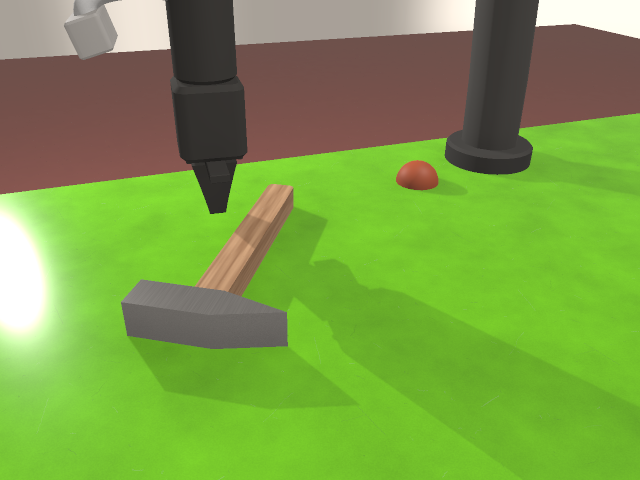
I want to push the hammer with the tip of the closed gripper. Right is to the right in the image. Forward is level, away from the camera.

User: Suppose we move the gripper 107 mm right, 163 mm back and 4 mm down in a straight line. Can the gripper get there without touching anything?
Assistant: No.
